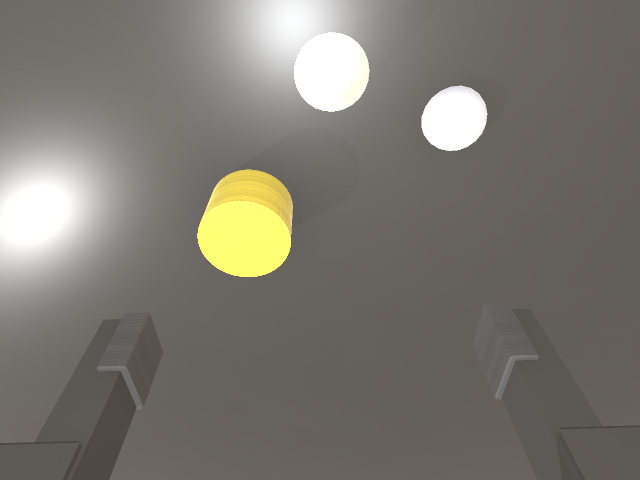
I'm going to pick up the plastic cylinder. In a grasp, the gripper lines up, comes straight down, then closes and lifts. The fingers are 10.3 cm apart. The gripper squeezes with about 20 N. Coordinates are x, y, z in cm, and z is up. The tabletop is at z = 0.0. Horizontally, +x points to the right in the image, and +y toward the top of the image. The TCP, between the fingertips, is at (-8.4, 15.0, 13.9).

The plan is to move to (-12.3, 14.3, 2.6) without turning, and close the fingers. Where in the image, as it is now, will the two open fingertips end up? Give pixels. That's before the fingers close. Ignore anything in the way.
(151, 188) and (338, 184)

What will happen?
A finger catches its edge, and pushes it aside.
